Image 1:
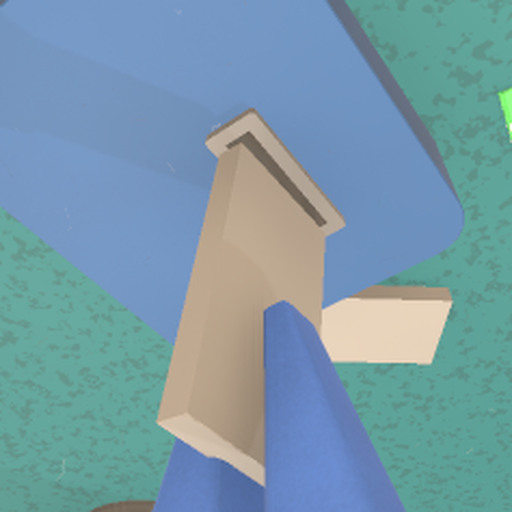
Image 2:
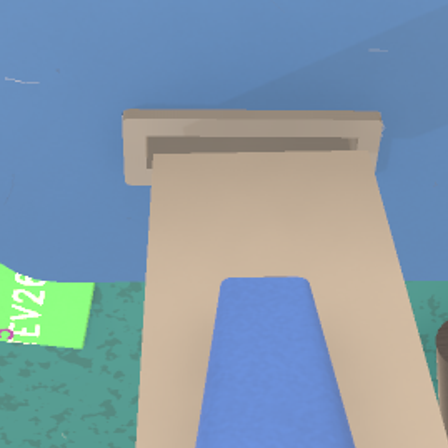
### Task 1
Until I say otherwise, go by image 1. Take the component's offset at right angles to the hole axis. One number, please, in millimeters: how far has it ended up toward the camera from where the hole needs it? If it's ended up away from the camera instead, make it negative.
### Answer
+1 mm
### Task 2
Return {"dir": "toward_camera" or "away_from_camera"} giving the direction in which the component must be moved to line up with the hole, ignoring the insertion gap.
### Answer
{"dir": "away_from_camera"}
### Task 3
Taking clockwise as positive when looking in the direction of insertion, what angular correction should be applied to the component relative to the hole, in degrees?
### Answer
1.6°
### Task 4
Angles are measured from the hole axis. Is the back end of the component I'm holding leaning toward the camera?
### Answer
No.
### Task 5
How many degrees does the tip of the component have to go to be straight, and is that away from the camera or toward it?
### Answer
4.7°, away from the camera
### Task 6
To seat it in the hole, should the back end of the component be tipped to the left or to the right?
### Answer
right
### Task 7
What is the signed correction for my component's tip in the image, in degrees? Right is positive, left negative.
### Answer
-7.2°
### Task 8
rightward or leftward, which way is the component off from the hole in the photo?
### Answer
leftward
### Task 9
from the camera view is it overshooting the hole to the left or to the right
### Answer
to the left
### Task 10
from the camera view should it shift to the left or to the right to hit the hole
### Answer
to the right
